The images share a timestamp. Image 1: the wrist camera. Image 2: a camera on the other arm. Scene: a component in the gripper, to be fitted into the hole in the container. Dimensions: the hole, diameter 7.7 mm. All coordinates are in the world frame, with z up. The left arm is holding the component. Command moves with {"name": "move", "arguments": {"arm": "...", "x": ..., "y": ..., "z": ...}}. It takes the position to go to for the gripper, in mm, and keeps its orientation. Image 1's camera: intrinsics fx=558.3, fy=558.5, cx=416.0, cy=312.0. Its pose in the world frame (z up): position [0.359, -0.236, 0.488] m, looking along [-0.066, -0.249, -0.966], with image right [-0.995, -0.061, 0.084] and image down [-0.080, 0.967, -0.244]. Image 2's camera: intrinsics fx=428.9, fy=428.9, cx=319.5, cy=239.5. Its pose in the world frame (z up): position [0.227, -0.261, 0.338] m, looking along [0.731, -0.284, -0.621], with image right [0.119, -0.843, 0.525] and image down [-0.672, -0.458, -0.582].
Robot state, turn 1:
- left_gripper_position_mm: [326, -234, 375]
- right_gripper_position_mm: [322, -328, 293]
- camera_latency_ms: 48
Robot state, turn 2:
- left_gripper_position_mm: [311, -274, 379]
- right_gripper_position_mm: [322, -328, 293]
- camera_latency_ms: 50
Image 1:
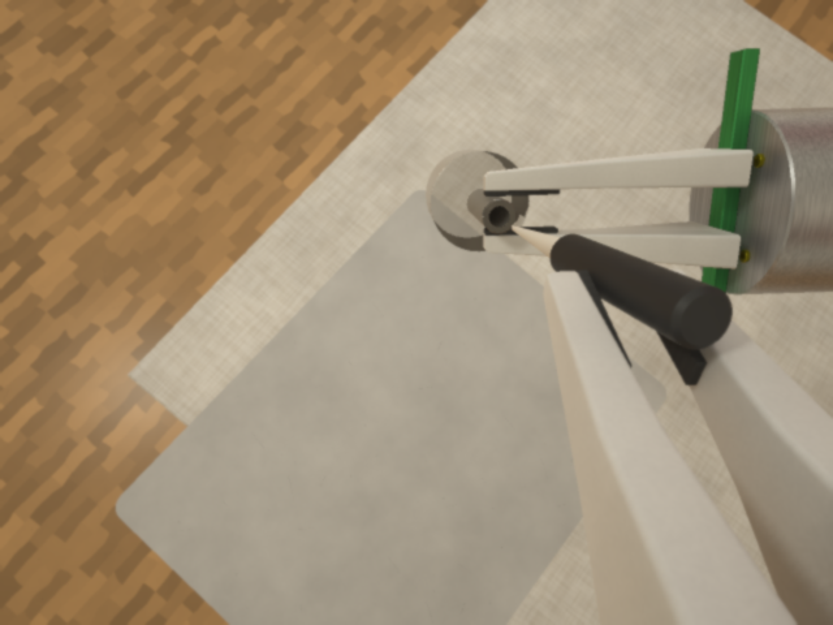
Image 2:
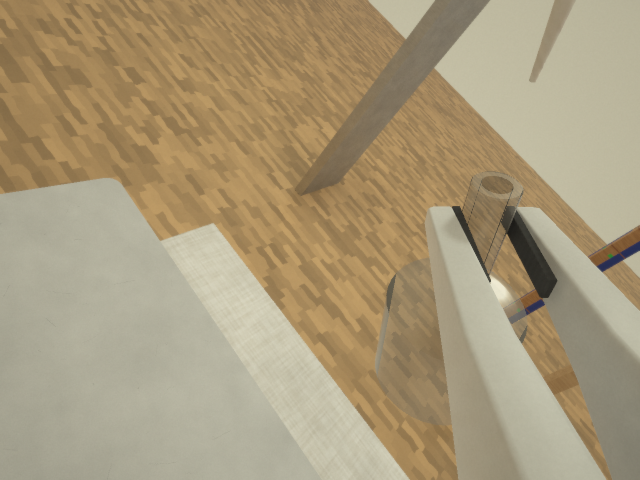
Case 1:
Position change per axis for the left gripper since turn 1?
[-15, -40, 4]
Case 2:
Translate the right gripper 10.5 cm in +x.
{"name": "move", "arguments": {"arm": "right", "x": 427, "y": -328, "z": 293}}
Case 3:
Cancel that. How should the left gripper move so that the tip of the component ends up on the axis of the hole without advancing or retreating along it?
{"name": "move", "arguments": {"arm": "left", "x": 311, "y": -274, "z": 379}}
